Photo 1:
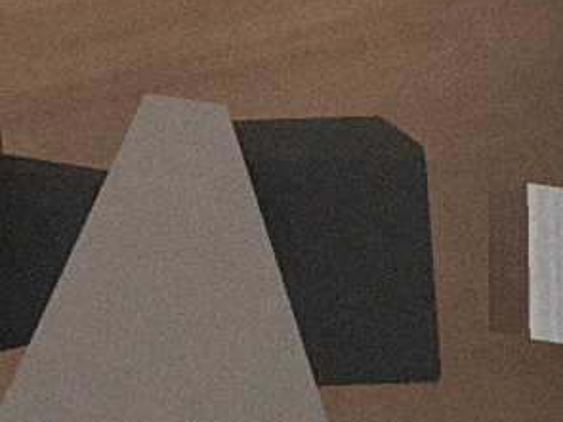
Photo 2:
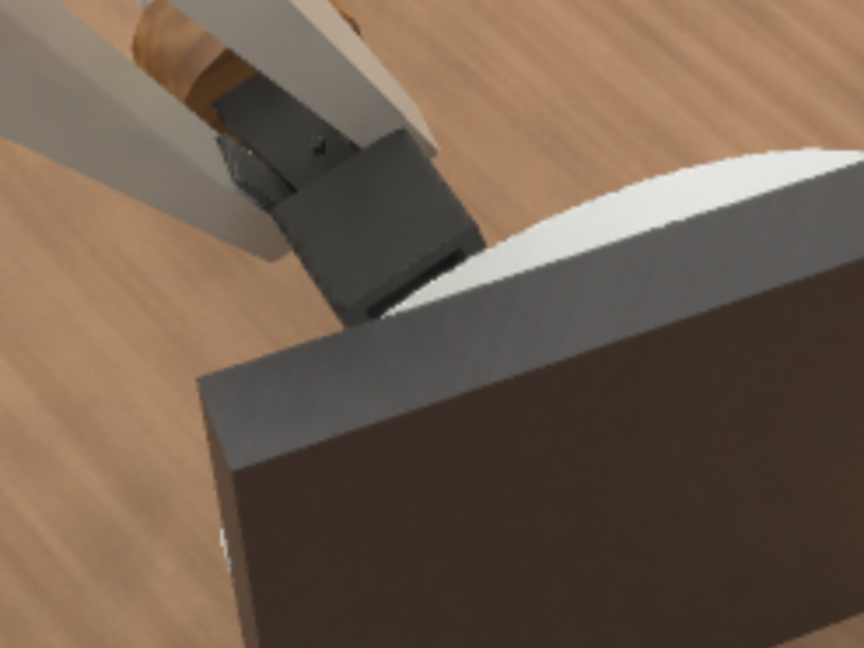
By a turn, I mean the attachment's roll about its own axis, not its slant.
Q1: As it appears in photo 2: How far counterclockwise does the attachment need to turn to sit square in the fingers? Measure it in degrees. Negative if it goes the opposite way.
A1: 14
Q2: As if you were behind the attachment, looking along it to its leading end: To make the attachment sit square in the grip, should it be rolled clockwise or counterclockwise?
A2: Clockwise
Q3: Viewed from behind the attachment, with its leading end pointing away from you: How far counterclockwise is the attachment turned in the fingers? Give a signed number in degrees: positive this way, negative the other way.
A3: 14
